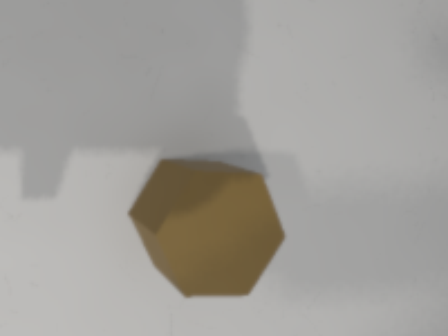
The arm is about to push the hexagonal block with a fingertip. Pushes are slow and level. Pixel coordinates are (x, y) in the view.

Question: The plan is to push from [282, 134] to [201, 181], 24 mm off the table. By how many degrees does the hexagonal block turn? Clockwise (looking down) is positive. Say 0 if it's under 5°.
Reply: -30

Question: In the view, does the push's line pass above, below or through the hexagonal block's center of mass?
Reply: Above it

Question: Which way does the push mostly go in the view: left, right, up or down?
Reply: left
